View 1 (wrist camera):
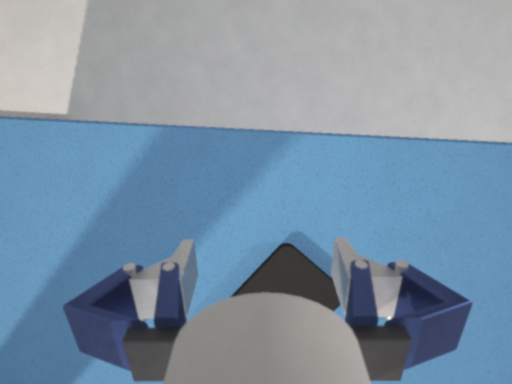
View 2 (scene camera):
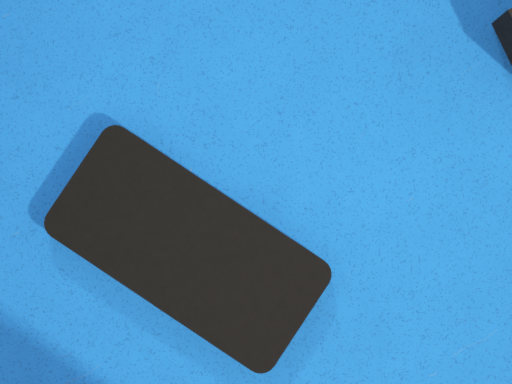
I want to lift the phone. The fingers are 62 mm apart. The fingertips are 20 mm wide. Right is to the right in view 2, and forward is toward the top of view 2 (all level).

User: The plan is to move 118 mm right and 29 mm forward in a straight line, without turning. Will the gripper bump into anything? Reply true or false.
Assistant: false
